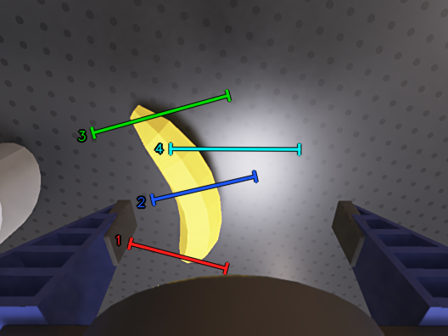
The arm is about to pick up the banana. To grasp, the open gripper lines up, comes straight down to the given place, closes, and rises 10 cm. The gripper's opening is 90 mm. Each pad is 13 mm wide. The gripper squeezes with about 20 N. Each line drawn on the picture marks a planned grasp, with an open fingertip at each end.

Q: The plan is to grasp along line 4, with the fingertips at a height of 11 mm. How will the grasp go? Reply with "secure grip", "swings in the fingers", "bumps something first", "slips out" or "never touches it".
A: bumps something first
